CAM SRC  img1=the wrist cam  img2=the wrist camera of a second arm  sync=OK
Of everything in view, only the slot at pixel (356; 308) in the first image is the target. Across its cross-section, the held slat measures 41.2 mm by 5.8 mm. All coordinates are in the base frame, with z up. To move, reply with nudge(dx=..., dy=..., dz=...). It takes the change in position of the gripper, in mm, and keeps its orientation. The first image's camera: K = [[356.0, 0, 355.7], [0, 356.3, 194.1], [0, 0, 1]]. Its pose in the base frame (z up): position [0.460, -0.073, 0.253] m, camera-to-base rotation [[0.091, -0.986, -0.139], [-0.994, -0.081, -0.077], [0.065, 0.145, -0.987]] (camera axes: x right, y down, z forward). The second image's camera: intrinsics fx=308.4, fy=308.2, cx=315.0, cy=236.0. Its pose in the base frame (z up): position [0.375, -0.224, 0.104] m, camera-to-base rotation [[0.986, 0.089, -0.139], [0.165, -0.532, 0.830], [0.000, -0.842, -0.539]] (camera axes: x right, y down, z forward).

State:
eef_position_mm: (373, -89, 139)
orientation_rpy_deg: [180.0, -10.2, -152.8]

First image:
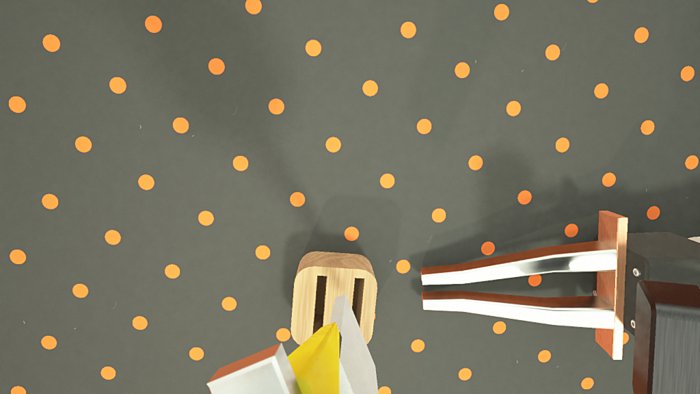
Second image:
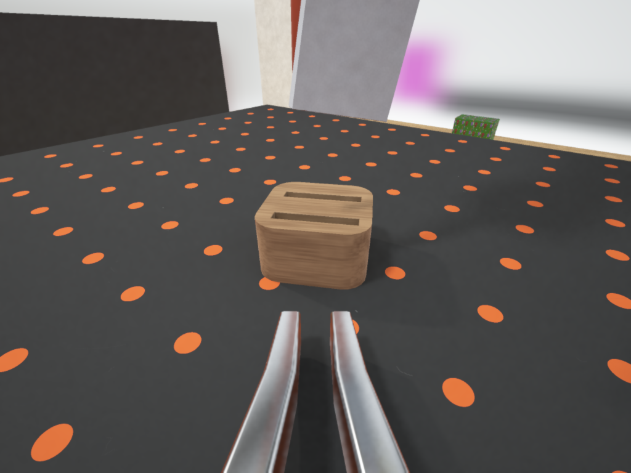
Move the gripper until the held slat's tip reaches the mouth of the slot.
nudge(dx=-9, dy=-5, dz=-46)

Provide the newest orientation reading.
[180.0, -10.2, -152.8]

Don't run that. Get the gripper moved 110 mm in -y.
nudge(dx=0, dy=-110, dz=0)
